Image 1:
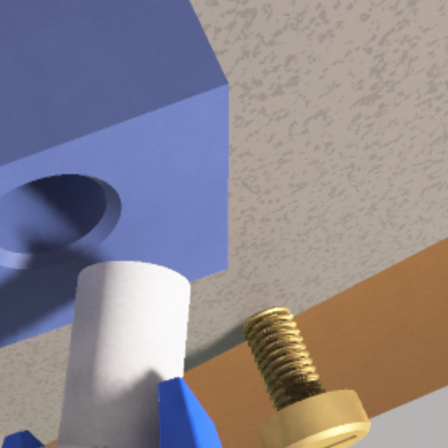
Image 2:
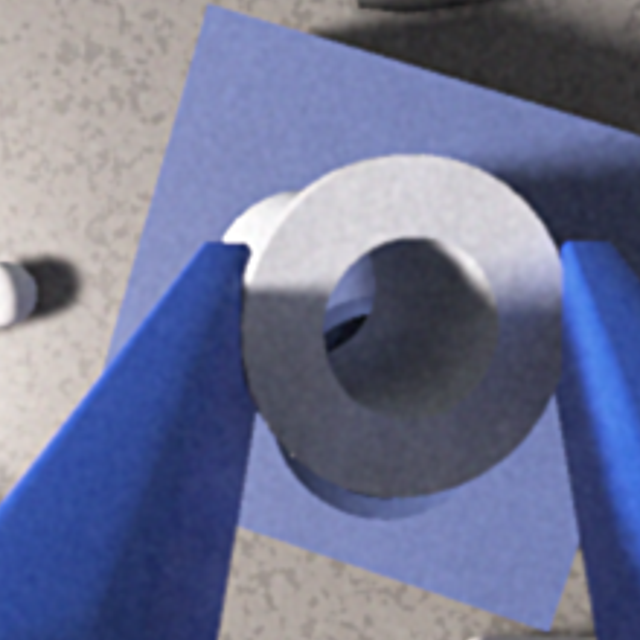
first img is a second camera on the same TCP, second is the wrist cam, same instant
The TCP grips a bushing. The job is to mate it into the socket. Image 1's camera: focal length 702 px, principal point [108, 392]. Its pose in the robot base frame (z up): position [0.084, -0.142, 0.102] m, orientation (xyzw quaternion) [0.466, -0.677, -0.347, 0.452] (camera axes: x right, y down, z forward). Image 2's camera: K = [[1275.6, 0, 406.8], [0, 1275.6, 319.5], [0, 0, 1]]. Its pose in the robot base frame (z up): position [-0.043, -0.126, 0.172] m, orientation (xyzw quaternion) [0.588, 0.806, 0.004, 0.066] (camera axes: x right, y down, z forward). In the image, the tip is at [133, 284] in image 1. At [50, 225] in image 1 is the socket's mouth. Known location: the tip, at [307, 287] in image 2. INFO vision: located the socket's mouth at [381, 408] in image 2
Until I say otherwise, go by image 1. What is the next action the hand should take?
Swing the bushing's back end 24° right and 5° to the near side, pivoting on its tip. Shift the bushing 10.4 mm left and 11.4 mm to the near side. Then push it straight in.
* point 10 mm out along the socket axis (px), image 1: [66, 275]
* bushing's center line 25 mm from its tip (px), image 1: [119, 421]
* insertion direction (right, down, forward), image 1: [-0.29, -0.89, 0.35]
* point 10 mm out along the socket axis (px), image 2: [369, 423]
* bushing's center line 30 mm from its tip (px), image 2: [398, 323]
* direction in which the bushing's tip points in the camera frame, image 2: [-0.32, -0.12, 0.94]
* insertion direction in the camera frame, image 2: [0.10, -0.08, 0.99]
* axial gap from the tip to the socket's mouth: 9.6 mm
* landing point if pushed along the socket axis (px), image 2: [323, 282]
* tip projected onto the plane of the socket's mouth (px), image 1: [118, 240]
